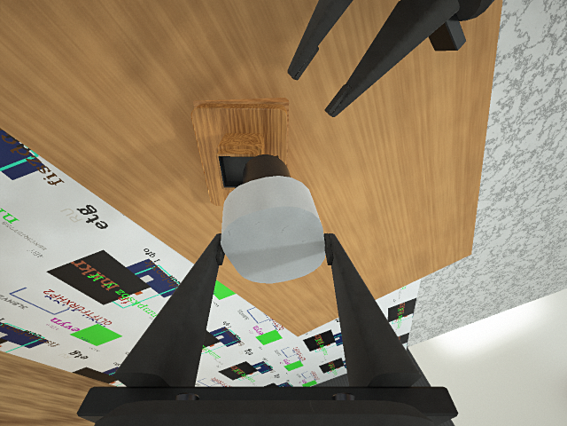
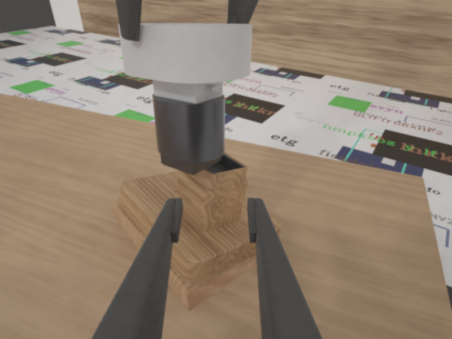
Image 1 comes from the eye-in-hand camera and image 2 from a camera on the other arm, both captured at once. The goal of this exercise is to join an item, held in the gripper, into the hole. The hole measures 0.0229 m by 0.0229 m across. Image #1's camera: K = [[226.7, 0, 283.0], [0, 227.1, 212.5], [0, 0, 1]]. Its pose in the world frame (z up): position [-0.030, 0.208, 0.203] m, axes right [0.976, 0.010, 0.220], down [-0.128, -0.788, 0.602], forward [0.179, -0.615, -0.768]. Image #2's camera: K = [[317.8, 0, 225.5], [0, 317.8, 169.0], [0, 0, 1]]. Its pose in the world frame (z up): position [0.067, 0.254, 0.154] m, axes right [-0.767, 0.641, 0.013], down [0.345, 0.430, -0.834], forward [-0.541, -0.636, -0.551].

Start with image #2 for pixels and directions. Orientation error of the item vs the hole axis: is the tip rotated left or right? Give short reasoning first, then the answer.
Tip at [191, 162]
50 mm back along its center line: [186, 63]
If it were straight, that would be at [206, 65]
The difference has a component of 19.6 px left
At about 2.19 px/mm, that's 19.6 / 2.19 = 8.9 mm
Its tail end leans asin(8.9 / 50) = 10° that way, so its tip points right
Answer: Right
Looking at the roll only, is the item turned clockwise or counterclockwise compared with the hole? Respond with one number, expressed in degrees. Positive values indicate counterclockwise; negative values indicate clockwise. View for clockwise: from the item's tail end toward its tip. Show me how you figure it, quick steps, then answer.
Across its tip, its midline runs from [177, 158] to [206, 168]
Matched to the hole, that would run from [180, 156] to [203, 169]
So it's rolled about 13° counterclockwise
Answer: +13
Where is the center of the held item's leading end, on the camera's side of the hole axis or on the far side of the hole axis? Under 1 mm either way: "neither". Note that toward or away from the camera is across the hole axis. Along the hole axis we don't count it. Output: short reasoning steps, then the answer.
Image #2: tip at [191, 162], hole at [216, 161]
Image #1: tip at [265, 172], hole at [238, 172]
Let g be the gap along the axis, d the offset away from image #2's camera, and s the offset to the right in image #2
s ≈ -13.2 mm
In image #2 it looks -3.3 mm out along the axis: 0.92 g + 0.4 d + 0.02 s = -3.3
In image #1 it looks -6.5 mm out along the axis: 0.5 g + 0.82 d - 0.28 s = -6.5
Solving: g = 2.9 mm, d = -14.2 mm
Answer: Camera's side
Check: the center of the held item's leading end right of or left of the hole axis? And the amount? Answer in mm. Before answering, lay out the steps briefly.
Tip at [191, 162], hole at [216, 161]
Gap along the axis ≈ 2.8 mm
Pushed straight in, it lands at [190, 167]
Its miss has a component of 24.0 px left
Scale that way ≈ 1.82 px/mm
Offset = 24.0 / 1.82 = 13.2 mm
Answer: Left, 13.2 mm
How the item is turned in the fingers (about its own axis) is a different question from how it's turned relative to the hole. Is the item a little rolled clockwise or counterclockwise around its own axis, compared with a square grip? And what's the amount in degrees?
Counterclockwise, 12°
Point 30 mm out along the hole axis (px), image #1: [230, 197]
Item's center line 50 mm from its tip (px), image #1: [273, 226]
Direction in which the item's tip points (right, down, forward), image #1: [-0.14, -0.70, 0.71]
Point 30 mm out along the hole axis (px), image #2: [225, 110]
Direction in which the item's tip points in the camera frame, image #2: [0.00, 0.90, 0.43]
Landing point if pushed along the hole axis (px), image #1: [266, 170]
